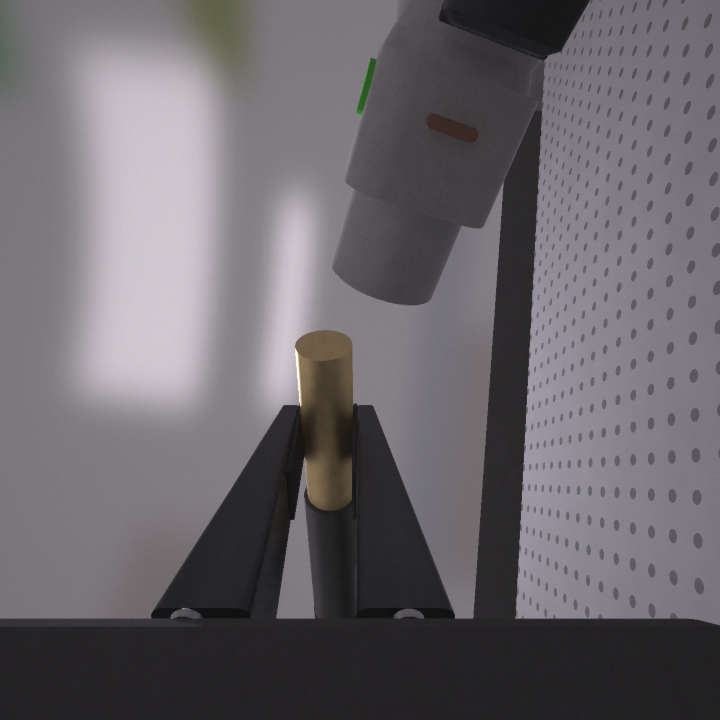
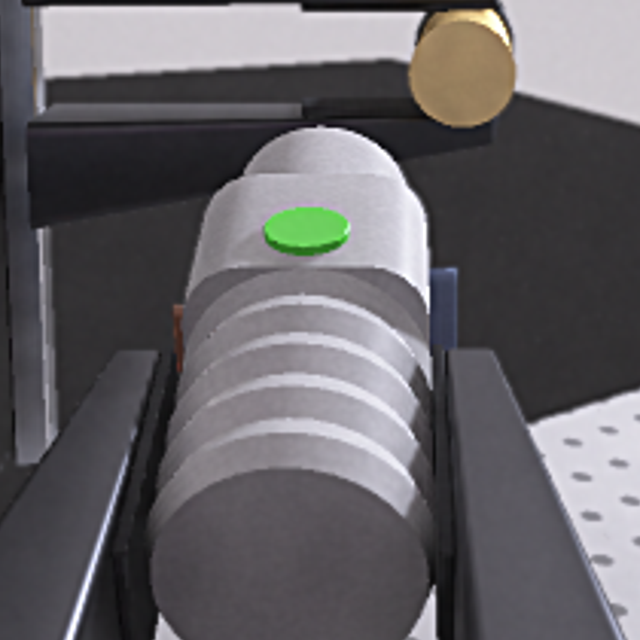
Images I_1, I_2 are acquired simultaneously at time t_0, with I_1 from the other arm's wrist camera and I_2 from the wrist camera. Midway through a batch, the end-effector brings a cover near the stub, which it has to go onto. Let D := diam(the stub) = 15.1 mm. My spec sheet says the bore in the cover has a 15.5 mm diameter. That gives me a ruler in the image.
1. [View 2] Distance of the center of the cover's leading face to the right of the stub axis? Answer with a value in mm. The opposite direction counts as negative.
-17

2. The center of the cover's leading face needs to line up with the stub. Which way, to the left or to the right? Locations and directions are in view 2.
Right

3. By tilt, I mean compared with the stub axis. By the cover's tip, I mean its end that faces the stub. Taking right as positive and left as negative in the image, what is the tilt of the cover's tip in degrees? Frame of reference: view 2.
-3°

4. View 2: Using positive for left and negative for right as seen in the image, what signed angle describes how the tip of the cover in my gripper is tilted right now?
3°

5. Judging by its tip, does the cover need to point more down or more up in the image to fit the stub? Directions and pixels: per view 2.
down

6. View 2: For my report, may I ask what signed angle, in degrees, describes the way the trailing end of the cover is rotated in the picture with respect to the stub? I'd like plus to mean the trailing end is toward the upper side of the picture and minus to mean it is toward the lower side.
-17°

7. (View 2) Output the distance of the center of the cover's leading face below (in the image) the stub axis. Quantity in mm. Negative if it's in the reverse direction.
14
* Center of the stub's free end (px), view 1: [323, 344]
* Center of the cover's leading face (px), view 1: [381, 279]
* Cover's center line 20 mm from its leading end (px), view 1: [415, 183]
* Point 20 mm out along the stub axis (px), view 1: [320, 274]
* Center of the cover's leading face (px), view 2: [323, 204]
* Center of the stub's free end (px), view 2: [462, 73]
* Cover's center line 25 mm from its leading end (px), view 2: [314, 307]
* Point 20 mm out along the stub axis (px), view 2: [461, 88]
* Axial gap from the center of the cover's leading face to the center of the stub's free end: 27 mm
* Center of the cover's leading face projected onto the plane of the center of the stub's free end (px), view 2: [341, 171]
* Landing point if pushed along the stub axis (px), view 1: [379, 384]

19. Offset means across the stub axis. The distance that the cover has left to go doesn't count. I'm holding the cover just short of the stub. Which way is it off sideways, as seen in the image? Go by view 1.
Right.

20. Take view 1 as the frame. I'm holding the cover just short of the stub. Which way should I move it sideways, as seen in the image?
Left.

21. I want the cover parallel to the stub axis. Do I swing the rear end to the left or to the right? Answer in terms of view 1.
Left

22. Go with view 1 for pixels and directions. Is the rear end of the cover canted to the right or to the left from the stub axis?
Right

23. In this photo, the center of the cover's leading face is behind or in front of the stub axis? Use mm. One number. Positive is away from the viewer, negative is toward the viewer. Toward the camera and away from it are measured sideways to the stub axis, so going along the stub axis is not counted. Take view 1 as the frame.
-18

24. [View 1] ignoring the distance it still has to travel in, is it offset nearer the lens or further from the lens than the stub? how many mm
nearer the lens, 18 mm
